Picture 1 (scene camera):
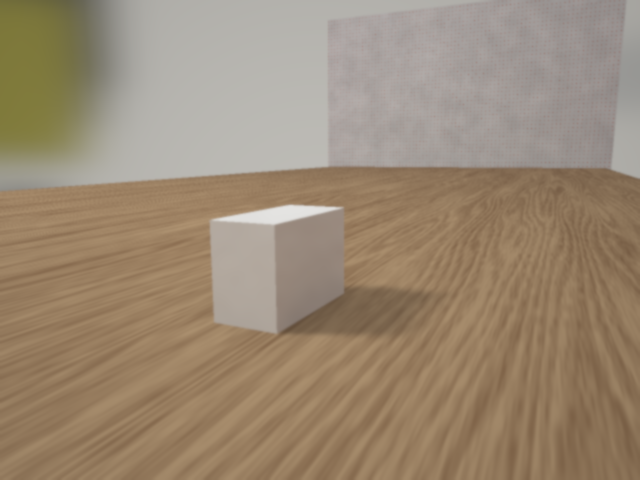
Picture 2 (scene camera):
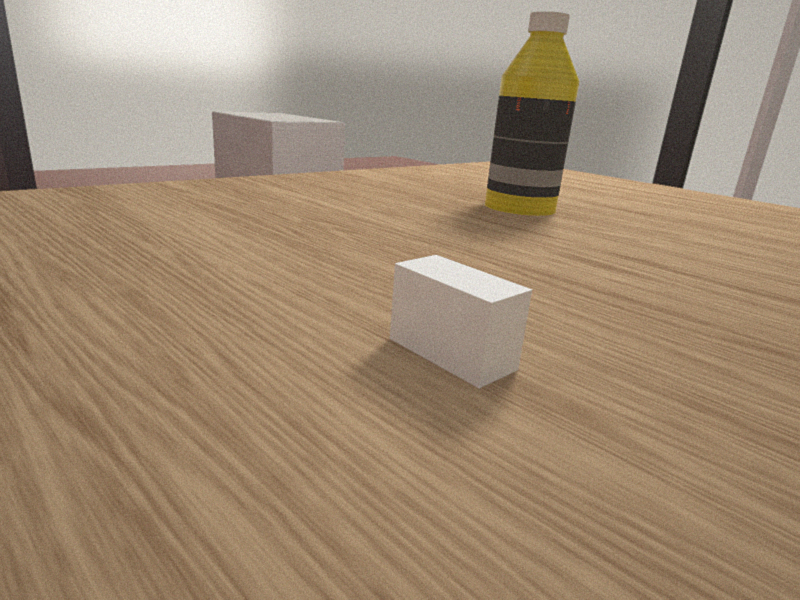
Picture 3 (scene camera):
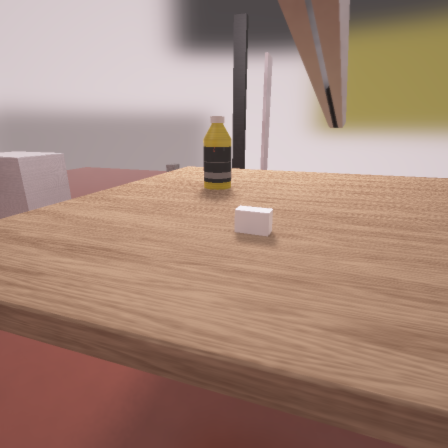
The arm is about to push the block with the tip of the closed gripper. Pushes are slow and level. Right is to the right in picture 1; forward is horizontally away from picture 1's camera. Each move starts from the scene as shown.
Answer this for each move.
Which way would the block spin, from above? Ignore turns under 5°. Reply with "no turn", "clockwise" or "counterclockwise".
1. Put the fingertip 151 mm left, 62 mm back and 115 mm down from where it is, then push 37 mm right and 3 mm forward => counterclockwise
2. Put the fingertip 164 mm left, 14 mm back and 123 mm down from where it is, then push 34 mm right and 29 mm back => counterclockwise
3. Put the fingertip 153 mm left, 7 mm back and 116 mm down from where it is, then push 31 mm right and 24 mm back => clockwise
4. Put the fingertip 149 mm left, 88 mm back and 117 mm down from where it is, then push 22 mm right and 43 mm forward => no turn
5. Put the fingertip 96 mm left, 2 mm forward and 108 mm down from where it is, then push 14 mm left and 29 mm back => clockwise
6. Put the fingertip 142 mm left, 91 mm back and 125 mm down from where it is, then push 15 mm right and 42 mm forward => no turn
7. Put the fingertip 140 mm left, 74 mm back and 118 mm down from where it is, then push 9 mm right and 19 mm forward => no turn
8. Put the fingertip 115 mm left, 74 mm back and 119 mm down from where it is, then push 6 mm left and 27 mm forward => clockwise
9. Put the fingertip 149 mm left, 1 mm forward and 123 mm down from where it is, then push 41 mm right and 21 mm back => clockwise
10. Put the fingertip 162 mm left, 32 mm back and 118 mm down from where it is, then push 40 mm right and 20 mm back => counterclockwise
